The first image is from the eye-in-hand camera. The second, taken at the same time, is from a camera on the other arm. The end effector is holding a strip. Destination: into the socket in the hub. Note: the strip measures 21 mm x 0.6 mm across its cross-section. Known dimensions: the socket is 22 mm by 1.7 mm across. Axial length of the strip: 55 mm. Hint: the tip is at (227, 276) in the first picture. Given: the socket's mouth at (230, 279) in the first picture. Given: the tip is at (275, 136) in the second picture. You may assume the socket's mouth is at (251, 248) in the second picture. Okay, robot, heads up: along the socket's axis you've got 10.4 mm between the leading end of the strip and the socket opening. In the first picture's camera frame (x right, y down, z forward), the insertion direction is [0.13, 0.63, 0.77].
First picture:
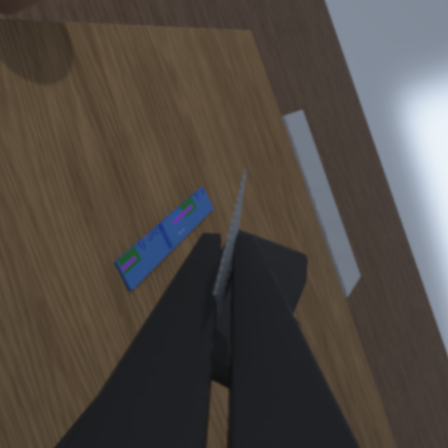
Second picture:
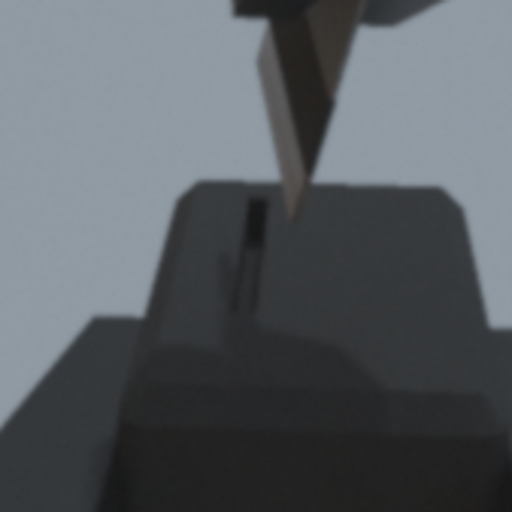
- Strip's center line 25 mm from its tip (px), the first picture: (228, 260)
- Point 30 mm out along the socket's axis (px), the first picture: (218, 225)
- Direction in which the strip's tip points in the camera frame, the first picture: [0.01, 0.37, 0.93]
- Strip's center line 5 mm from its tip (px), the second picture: (292, 79)
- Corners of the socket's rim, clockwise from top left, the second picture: (248, 196), (268, 197), (254, 310), (230, 309)
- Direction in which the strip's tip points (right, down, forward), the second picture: [-0.25, 0.83, 0.50]
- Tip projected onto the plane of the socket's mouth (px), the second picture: (273, 267)
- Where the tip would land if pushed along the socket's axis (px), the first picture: (231, 292)

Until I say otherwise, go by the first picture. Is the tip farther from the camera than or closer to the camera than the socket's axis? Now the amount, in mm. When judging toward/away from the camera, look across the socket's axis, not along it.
3.9 mm closer

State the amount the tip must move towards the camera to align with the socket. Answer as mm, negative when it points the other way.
-3.9

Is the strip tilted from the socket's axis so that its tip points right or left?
Left

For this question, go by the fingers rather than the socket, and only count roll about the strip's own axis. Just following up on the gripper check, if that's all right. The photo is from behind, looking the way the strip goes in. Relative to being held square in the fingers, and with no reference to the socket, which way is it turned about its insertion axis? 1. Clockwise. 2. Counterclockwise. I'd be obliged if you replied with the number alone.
1

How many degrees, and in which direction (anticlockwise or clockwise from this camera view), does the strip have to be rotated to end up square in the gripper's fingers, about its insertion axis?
10.9°, anticlockwise

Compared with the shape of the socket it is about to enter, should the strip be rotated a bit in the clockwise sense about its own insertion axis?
Yes

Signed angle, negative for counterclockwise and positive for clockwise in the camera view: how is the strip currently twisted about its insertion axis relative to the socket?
-11.2°

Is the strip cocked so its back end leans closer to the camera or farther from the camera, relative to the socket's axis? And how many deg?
18.4° closer

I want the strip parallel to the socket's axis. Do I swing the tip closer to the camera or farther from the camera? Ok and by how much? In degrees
18.4° closer

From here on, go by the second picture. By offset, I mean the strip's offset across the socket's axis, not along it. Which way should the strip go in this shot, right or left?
It should go left.

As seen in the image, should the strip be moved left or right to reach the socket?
Left
